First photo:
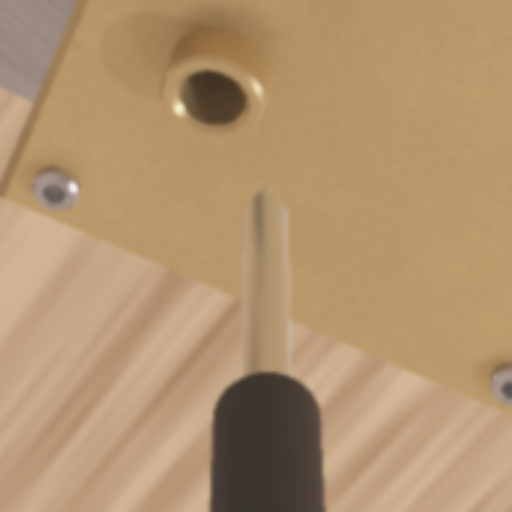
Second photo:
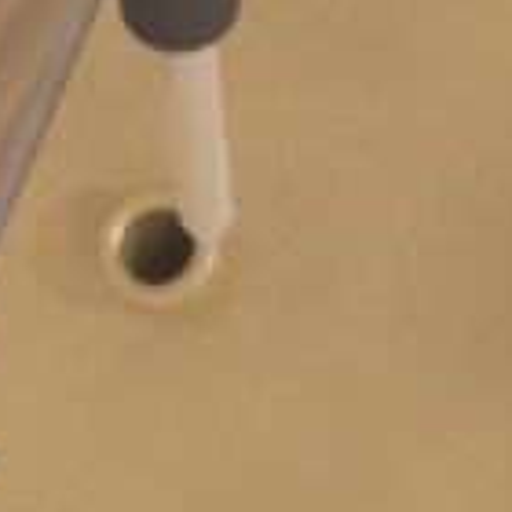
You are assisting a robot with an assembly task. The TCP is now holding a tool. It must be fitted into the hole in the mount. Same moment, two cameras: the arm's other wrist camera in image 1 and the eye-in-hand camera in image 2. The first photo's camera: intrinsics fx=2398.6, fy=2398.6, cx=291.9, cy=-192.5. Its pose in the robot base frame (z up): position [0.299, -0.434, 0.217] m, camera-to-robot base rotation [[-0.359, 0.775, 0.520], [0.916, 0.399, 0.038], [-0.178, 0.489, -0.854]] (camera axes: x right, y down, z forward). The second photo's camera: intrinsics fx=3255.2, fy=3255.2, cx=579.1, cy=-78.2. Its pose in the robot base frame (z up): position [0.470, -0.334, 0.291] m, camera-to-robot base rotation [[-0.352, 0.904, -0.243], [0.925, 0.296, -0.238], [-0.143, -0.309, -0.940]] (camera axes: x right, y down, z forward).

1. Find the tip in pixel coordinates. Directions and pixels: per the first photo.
[265, 185]

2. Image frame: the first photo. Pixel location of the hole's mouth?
[211, 101]

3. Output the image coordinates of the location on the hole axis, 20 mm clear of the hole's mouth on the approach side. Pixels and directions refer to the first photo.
[163, 237]

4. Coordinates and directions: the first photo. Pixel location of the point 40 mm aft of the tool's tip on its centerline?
[266, 423]

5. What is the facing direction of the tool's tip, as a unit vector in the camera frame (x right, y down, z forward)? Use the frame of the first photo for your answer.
[-0.01, -0.30, 0.95]

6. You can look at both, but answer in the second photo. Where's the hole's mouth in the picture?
[154, 244]

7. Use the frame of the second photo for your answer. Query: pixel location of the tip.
[209, 246]

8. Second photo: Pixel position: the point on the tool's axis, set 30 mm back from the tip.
[188, 66]

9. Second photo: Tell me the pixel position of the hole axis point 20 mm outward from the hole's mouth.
[84, 187]

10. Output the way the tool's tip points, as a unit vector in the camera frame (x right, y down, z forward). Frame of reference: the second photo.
[-0.05, 0.51, 0.86]

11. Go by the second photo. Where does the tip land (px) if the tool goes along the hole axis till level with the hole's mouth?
[236, 269]

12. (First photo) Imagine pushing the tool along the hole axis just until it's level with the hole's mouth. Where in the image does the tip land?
[282, 129]

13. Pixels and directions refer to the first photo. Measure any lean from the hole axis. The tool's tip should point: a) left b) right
b

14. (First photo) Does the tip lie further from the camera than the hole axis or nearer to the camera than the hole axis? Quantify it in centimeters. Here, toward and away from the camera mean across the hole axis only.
further, 0.05 cm

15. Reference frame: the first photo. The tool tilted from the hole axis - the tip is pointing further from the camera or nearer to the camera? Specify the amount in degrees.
further, 15°
